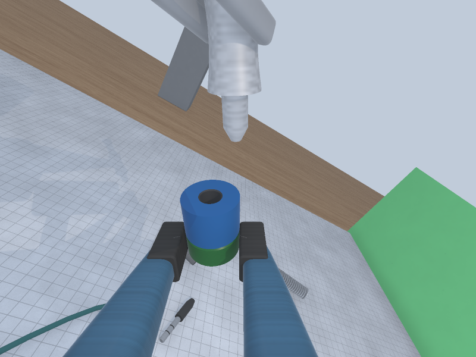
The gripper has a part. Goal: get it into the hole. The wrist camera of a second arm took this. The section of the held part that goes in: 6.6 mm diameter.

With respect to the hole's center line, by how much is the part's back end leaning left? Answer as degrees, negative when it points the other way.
+1

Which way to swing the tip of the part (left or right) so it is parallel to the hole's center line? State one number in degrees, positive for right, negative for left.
-1

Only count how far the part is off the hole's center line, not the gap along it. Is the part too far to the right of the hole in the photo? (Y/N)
Y

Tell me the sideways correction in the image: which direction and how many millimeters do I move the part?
Left, 8 mm

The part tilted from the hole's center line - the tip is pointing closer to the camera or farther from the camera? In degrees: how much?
Closer, 2 degrees
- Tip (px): x=236, y=139
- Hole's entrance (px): x=210, y=196
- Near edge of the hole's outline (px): x=210, y=203
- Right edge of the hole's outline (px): x=221, y=195
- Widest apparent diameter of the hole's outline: 22 px
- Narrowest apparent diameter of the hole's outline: 13 px
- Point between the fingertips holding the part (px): x=241, y=36
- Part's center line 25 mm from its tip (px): x=232, y=32
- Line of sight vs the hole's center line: 52 degrees
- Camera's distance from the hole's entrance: 7.6 cm
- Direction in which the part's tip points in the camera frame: [0.02, 0.84, 0.54]
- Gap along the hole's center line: 20 mm
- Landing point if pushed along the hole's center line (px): x=235, y=196
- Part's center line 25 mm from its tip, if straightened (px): x=236, y=32
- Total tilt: 2 degrees
